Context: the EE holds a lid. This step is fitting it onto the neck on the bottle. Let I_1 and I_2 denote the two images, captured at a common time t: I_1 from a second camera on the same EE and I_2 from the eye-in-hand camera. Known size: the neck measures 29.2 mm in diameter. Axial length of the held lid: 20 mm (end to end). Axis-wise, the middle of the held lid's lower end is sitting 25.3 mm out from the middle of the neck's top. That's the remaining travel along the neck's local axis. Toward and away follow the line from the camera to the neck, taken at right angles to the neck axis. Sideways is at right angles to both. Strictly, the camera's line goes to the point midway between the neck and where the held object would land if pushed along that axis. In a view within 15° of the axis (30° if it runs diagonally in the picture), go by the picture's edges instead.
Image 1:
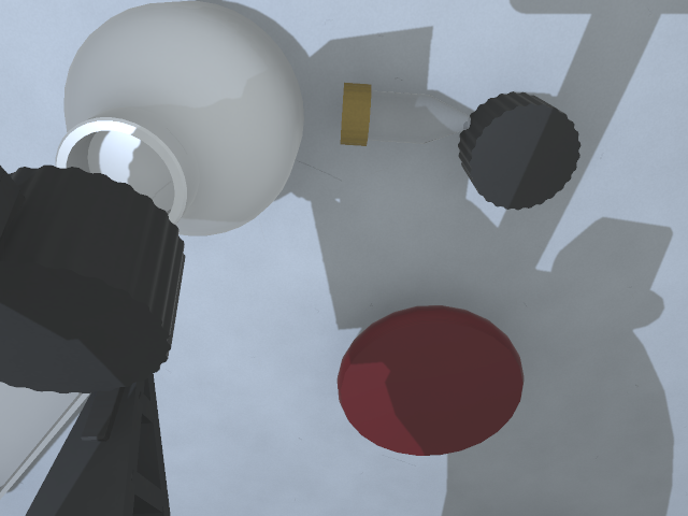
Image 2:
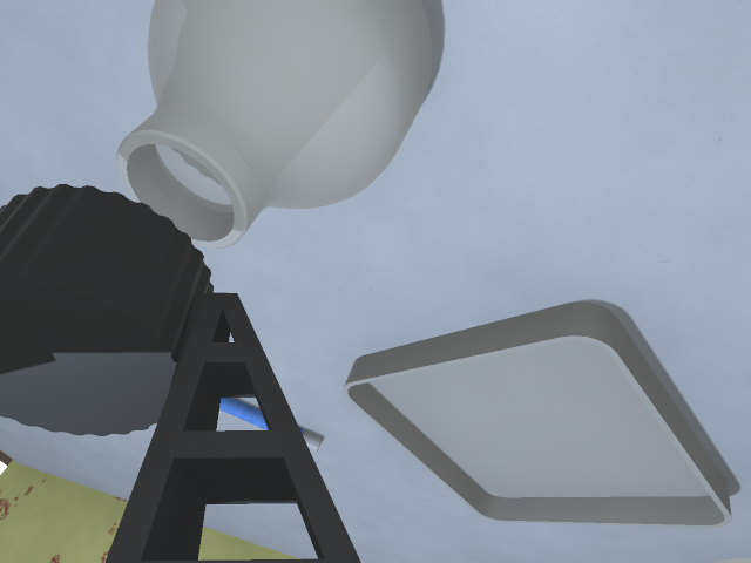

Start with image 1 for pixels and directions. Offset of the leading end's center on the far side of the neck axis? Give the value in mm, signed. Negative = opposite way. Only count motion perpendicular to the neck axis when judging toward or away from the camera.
-1.4

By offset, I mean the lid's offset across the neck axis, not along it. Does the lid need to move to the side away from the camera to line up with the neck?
Yes

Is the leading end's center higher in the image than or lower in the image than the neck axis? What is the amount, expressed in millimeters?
3.9 mm lower

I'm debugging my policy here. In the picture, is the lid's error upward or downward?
Downward

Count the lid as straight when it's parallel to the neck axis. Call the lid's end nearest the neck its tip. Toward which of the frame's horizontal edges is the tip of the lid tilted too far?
Toward the top edge

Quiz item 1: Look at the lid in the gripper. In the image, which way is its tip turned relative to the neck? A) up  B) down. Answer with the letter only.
A
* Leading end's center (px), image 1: [84, 244]
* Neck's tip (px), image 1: [120, 184]
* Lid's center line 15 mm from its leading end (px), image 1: [60, 311]
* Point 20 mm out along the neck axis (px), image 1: [76, 221]
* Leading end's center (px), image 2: [106, 273]
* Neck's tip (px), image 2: [180, 196]
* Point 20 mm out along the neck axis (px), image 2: [120, 262]
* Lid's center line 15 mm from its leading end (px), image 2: [71, 341]
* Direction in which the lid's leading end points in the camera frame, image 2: [-0.01, -0.69, 0.72]
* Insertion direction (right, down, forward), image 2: [0.31, -0.71, 0.63]
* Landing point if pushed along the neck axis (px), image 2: [187, 186]
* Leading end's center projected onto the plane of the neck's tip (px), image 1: [138, 193]
